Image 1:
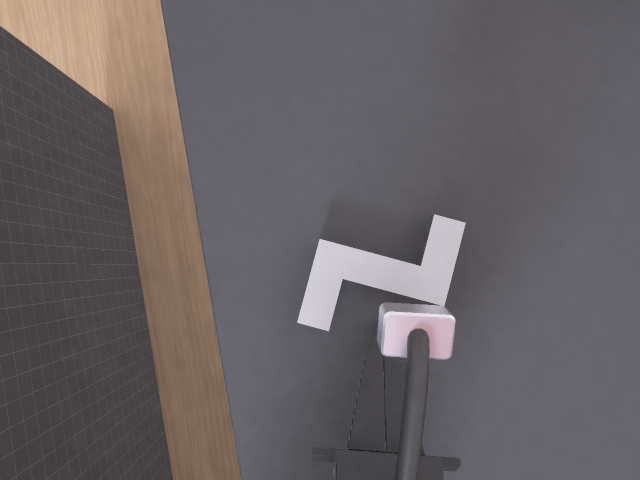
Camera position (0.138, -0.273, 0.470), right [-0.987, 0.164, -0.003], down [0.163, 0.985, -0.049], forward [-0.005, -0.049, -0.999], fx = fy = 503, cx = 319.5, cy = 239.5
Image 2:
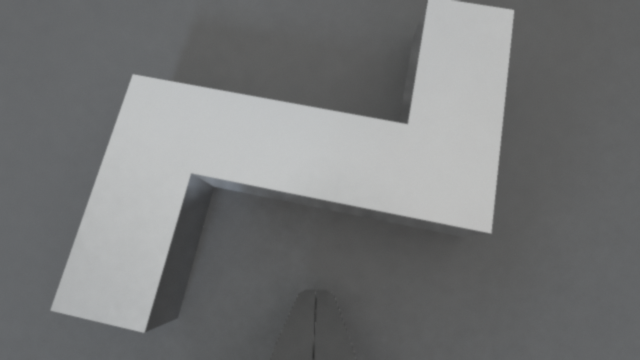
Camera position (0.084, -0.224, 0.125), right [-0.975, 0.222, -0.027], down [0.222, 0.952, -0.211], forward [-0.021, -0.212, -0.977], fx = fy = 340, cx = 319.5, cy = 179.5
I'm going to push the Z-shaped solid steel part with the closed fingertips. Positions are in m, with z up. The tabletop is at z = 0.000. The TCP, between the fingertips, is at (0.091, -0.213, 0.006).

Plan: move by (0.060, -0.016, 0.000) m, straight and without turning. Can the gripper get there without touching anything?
No

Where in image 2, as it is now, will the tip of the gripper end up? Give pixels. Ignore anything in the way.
(135, 283)
